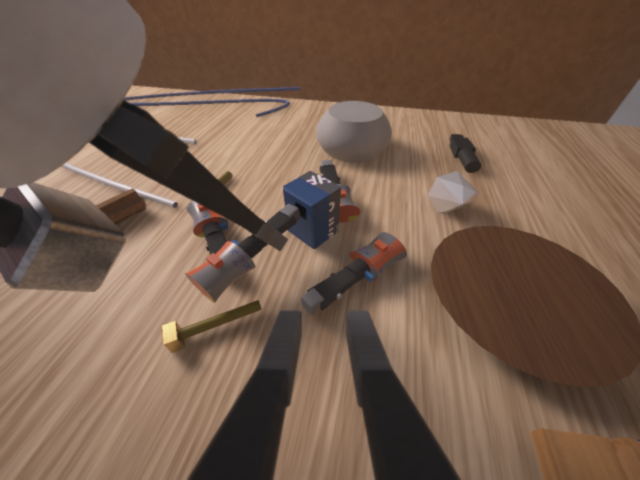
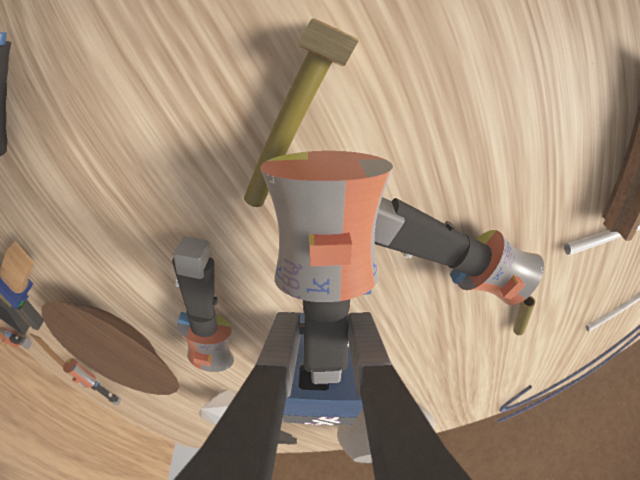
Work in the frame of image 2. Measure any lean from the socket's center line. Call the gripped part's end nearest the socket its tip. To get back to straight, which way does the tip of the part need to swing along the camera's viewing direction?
Away from the camera
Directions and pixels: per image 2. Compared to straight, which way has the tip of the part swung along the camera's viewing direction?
Toward the camera
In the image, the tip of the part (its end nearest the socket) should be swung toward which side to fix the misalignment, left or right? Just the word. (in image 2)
left
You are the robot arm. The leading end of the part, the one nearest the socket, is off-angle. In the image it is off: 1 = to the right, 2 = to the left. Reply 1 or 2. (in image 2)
1
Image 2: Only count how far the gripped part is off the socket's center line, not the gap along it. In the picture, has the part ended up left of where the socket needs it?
No
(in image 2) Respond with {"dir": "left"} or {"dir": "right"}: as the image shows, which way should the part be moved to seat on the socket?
{"dir": "left"}
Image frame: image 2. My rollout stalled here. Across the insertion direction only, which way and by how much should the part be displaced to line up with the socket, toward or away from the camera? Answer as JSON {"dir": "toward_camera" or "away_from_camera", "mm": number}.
{"dir": "toward_camera", "mm": 2.0}
